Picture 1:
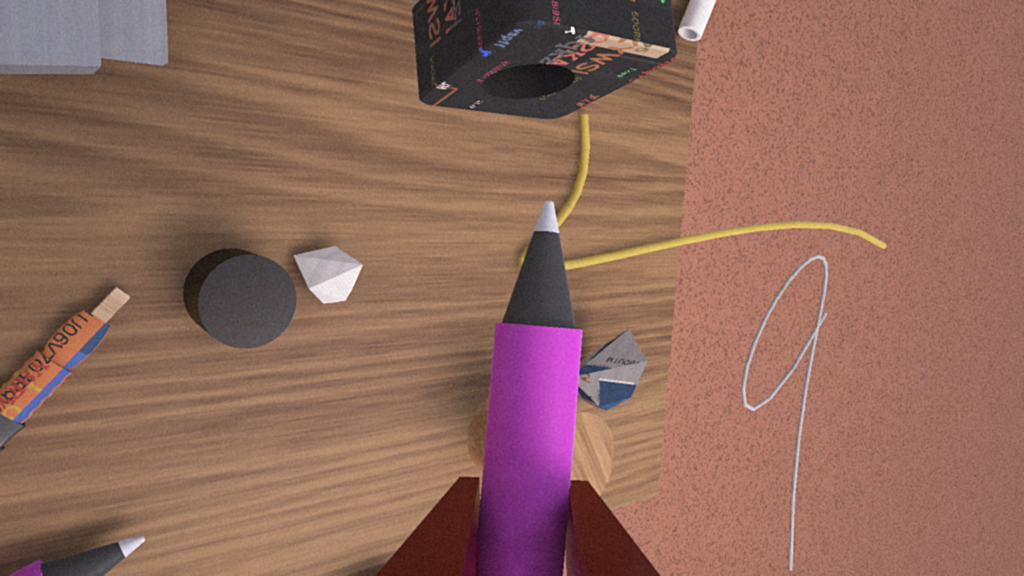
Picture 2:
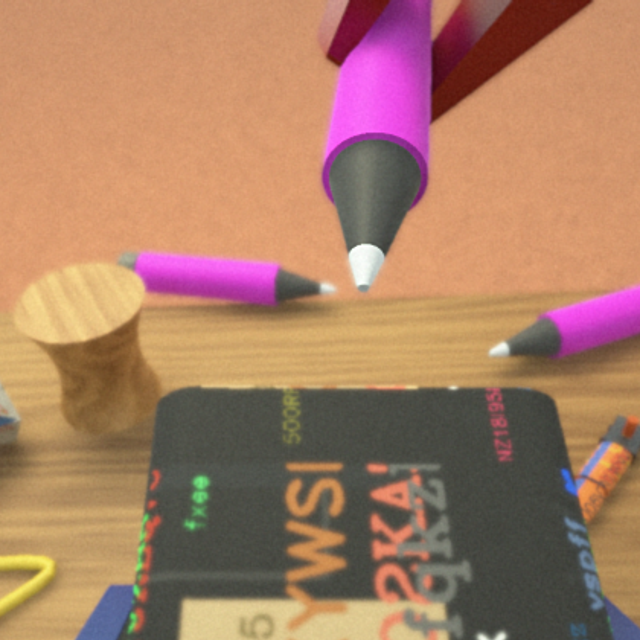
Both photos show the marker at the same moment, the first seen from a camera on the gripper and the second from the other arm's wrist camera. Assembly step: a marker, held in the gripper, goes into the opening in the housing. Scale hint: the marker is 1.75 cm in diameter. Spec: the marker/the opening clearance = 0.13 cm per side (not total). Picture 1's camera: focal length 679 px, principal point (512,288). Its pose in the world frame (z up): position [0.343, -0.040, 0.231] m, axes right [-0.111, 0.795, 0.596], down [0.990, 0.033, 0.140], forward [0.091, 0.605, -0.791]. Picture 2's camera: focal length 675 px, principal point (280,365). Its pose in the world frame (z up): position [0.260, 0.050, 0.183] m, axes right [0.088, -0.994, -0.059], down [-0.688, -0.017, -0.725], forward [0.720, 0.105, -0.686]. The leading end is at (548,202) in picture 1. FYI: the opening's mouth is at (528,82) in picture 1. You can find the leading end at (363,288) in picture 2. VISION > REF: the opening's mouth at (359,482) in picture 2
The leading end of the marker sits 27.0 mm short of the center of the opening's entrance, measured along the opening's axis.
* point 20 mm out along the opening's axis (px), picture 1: (536,174)
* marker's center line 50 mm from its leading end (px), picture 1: (528,450)
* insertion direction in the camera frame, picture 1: [-0.09, -0.99, 0.06]
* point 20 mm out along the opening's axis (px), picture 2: (351,351)
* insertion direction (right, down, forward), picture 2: [-0.01, 0.84, -0.54]
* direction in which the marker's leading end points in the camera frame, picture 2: [-0.15, 0.78, -0.61]
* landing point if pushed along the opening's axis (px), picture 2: (376,464)
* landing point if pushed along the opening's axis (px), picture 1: (537,72)

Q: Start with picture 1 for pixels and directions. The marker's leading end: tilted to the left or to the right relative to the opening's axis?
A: right

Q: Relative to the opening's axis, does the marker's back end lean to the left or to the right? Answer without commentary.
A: left

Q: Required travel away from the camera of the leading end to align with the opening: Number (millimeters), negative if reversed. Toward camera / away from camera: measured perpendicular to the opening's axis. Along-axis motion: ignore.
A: 5.3

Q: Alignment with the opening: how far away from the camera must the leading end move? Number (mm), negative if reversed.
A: 5.3

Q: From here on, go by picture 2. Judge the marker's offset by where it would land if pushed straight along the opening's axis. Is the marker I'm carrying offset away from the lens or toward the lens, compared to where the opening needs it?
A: It's offset toward the lens.
